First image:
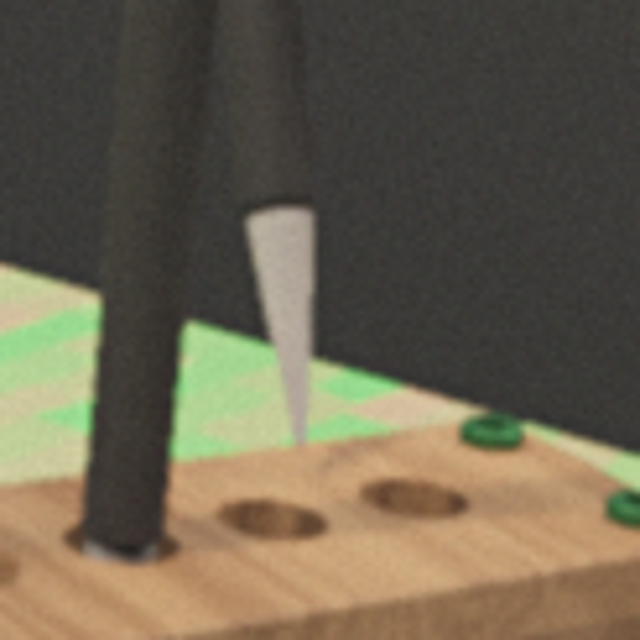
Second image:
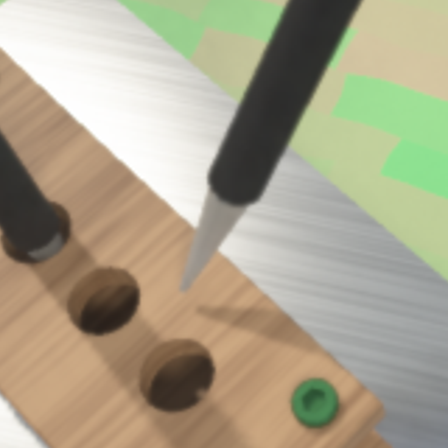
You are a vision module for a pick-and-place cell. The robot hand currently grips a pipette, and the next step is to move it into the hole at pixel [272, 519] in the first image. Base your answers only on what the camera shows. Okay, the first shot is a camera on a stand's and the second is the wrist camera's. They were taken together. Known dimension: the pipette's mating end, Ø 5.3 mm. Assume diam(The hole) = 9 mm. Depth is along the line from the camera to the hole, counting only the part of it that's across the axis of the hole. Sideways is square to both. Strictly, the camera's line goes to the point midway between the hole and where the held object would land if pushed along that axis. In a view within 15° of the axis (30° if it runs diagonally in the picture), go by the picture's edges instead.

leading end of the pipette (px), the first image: [301, 443]
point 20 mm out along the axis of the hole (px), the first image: [299, 271]
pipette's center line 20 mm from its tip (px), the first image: [278, 202]
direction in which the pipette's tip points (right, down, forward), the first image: [0.07, 0.97, -0.21]
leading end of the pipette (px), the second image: [183, 289]
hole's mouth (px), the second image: [103, 300]
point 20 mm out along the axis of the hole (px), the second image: [54, 229]
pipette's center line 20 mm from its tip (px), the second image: [236, 181]
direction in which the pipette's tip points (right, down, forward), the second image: [-0.42, 0.71, 0.57]
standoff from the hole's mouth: 0.003 m
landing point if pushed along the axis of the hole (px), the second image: [188, 298]
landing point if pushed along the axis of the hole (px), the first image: [297, 476]
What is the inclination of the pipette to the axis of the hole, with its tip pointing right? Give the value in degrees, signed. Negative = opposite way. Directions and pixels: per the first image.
+12
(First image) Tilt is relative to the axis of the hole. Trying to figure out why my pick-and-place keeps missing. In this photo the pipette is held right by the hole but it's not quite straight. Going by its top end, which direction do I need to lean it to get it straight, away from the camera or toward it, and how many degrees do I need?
Toward the camera, 29°
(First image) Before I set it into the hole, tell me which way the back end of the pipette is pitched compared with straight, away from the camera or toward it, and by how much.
Away from the camera by 29°
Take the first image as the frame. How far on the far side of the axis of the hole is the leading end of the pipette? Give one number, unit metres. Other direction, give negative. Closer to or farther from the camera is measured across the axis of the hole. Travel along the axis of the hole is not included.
+0.010
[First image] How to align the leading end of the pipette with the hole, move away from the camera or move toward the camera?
toward
